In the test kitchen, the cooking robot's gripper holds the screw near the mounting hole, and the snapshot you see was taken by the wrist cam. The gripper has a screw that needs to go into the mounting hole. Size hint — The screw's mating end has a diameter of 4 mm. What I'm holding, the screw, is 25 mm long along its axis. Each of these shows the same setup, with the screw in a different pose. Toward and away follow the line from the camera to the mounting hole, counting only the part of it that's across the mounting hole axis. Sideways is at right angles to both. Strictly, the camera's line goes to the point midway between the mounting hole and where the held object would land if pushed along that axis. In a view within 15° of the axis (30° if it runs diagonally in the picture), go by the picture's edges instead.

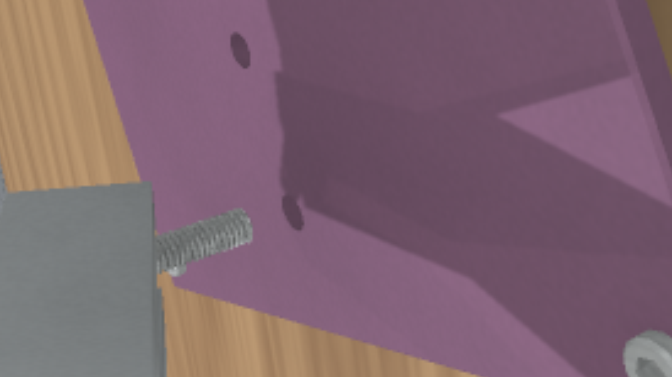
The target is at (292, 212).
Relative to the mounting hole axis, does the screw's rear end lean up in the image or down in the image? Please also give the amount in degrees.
up, 4°

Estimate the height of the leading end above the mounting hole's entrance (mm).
5.4 mm

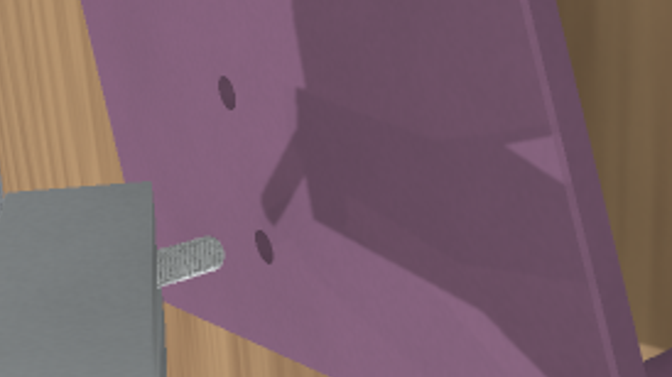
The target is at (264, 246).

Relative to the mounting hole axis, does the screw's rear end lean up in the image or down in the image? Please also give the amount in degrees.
up, 2°

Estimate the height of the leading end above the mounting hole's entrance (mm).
6.7 mm

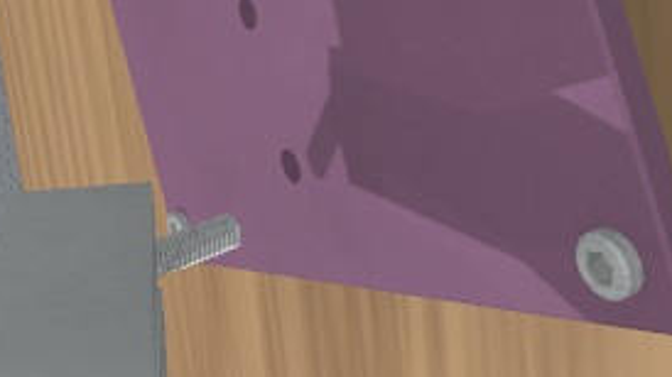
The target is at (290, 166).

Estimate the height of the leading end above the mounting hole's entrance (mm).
10.1 mm

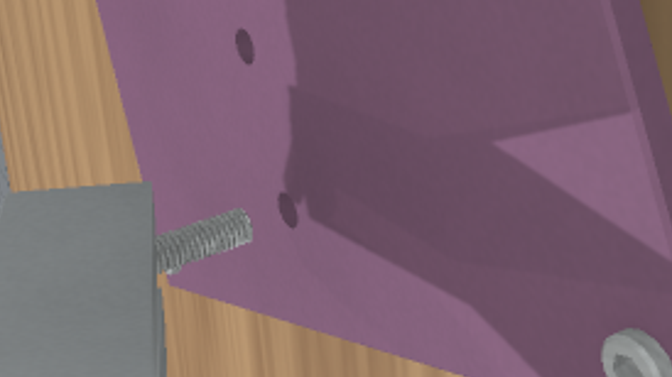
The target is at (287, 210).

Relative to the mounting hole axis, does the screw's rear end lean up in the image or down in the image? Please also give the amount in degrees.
0°

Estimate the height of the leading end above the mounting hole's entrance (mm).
5.5 mm

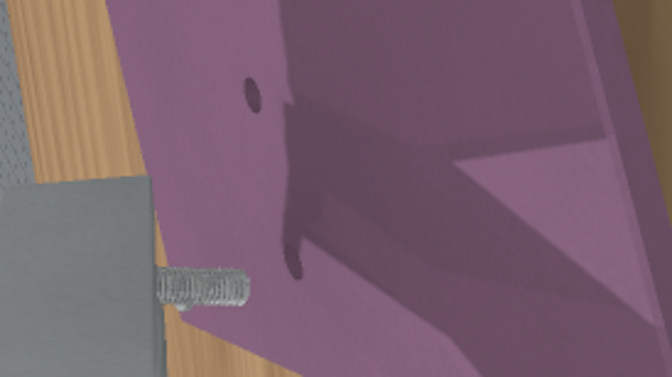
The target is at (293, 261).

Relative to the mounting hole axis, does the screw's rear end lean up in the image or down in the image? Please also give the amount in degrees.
up, 16°

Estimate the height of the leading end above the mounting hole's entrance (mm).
5.6 mm

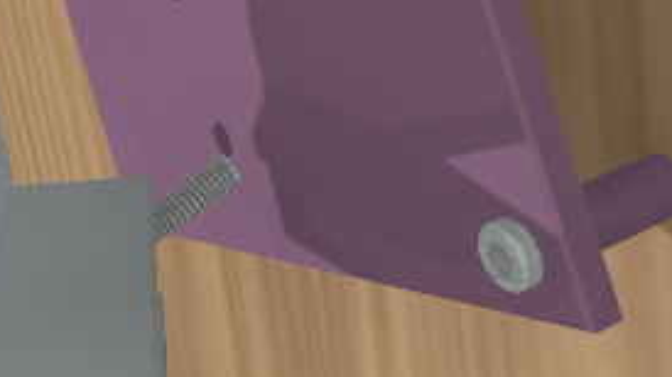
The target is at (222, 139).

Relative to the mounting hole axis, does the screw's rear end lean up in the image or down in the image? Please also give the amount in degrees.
down, 15°

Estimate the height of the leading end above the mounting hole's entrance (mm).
3.4 mm

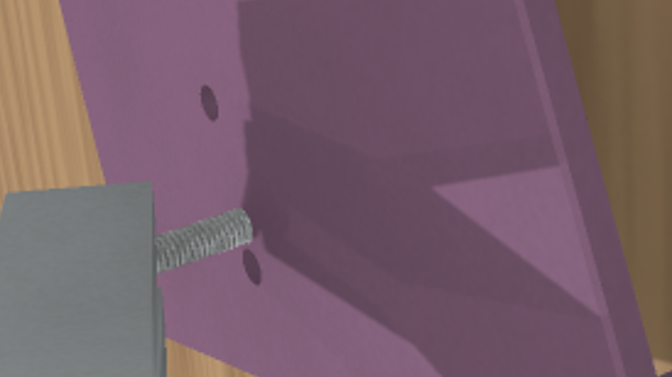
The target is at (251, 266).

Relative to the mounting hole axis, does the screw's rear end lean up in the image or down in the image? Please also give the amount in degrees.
0°

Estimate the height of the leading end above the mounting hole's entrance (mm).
0.6 mm

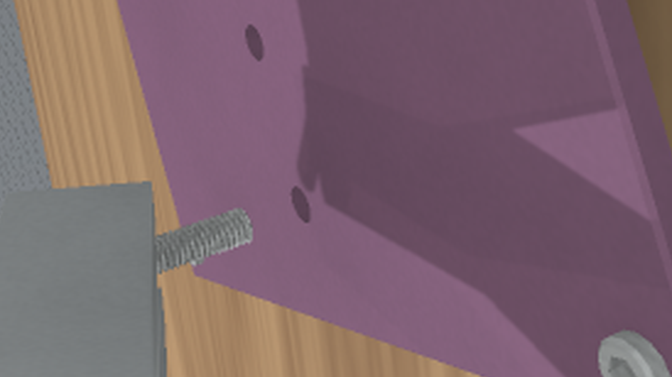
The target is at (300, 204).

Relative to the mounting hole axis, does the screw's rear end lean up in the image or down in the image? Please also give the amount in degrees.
up, 1°

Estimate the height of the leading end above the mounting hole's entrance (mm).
7.1 mm
